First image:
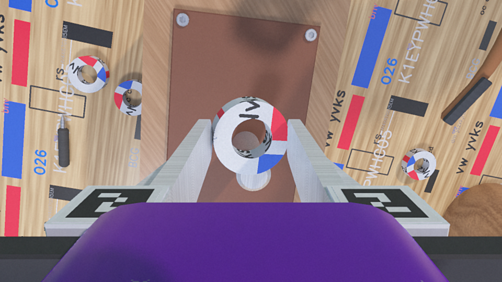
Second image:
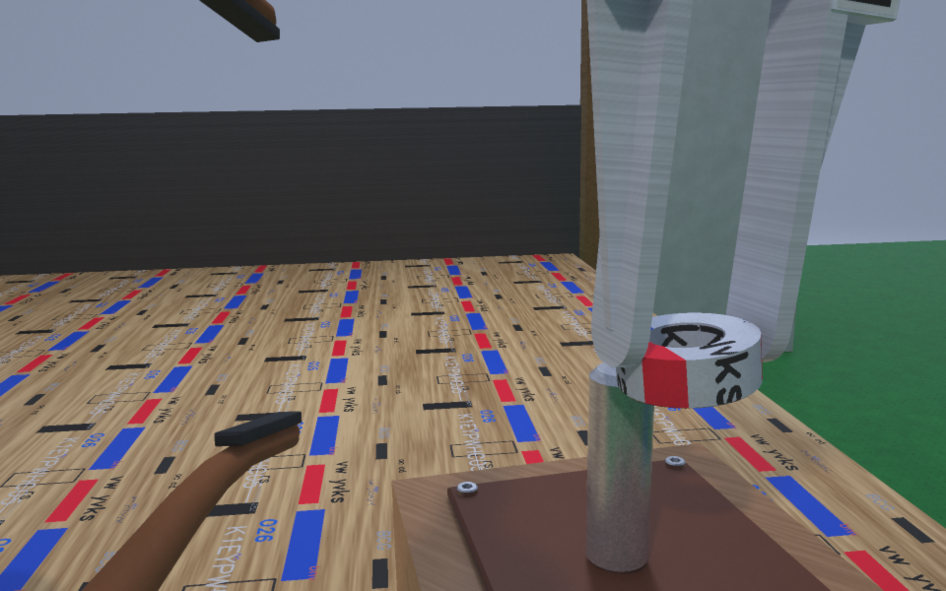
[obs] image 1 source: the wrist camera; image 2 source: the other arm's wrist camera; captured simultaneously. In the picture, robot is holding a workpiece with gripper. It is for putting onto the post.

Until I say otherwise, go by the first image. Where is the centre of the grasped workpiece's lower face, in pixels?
(246, 132)
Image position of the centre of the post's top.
(254, 176)
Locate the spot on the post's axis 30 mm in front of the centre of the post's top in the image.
(262, 205)
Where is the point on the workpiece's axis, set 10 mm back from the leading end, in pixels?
(251, 138)
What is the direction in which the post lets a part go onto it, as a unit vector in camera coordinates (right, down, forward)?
[-0.09, -0.28, 0.96]
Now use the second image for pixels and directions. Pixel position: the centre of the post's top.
(622, 368)
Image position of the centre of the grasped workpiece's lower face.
(687, 379)
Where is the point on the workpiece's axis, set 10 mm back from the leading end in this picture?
(685, 338)
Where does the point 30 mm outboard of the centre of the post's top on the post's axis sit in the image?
(625, 251)
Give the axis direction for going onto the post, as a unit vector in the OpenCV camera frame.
[0.02, 0.97, 0.23]
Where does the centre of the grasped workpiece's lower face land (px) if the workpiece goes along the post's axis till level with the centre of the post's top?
(687, 396)
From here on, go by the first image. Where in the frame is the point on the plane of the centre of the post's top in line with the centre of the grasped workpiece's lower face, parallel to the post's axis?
(246, 129)
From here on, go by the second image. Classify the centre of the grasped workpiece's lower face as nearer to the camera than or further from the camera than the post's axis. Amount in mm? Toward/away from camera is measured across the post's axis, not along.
nearer, 17.0 mm
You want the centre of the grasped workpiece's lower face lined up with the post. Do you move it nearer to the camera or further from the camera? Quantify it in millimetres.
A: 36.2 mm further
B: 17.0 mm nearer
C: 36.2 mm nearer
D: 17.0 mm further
D
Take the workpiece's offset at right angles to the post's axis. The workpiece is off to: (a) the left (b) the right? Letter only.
b
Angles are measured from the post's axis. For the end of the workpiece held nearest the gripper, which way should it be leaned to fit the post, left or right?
right
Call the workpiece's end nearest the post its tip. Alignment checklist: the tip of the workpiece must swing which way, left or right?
left
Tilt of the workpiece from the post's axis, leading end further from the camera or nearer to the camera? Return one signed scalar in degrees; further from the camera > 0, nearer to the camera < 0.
3.0
